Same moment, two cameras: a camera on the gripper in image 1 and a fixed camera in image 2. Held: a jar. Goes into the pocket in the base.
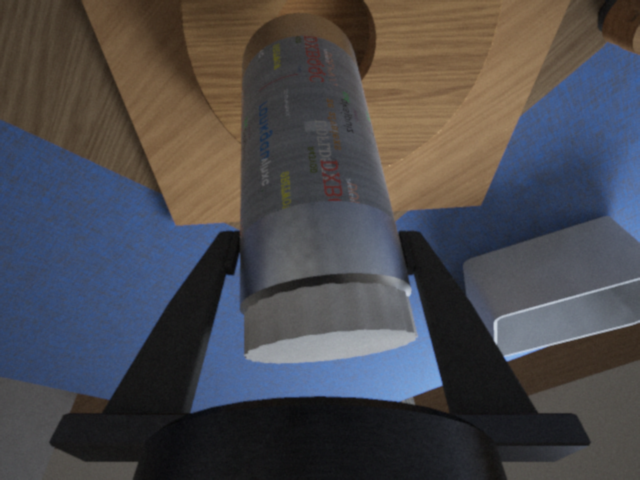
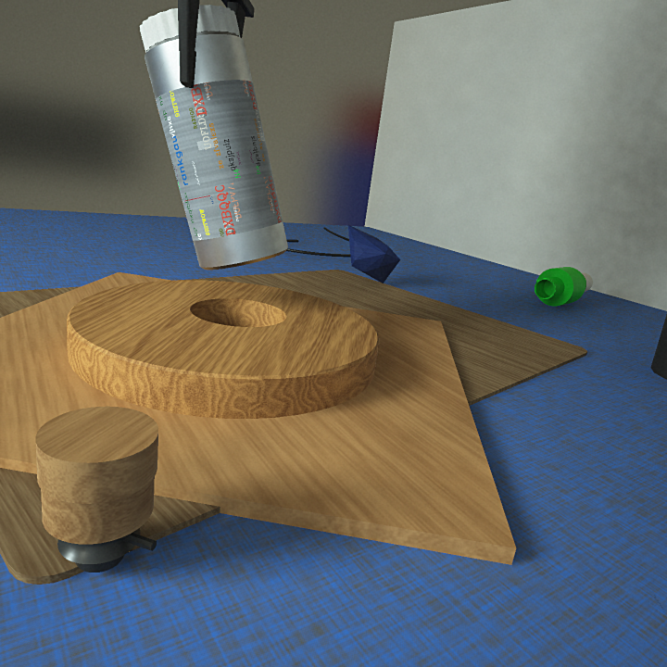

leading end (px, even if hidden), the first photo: [299, 70]
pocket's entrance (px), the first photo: [325, 47]
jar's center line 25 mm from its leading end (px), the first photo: [303, 106]
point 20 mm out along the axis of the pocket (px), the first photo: [329, 58]
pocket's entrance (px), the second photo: [239, 311]
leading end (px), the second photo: [245, 259]
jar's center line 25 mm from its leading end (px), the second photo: [235, 218]
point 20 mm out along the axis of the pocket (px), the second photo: [241, 279]
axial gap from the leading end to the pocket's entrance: 29.0 mm
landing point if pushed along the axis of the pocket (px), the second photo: [241, 304]
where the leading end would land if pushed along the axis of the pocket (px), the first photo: [296, 53]
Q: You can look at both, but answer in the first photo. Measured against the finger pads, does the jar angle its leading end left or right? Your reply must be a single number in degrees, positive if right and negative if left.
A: -6
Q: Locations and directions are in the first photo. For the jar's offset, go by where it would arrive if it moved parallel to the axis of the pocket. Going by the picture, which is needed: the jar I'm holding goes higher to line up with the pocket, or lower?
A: higher
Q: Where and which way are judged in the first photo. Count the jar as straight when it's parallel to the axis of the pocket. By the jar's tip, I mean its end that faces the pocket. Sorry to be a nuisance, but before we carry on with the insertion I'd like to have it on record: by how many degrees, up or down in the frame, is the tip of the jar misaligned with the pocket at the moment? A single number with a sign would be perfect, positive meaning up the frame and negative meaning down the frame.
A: +18°
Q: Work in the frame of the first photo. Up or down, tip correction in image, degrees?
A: Down 18°
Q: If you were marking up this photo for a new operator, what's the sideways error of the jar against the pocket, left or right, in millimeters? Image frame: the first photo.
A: Left, 15.9 mm
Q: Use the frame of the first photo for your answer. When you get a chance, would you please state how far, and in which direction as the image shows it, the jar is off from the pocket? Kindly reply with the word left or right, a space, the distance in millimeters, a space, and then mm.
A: left 15.9 mm
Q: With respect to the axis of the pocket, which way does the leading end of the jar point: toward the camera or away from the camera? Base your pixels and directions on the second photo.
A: toward
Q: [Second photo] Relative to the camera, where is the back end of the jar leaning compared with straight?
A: Away from the camera
